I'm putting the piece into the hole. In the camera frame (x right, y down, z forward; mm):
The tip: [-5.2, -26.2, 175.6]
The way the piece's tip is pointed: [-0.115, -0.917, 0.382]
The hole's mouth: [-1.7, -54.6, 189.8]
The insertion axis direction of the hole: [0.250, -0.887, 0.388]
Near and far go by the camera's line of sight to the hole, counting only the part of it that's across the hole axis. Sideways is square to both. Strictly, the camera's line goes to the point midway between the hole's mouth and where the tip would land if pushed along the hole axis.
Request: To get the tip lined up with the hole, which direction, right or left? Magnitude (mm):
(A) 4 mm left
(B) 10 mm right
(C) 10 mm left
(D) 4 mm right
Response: A
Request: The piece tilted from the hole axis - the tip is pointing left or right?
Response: left
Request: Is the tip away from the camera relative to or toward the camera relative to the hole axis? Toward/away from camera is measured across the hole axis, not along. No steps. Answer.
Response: toward
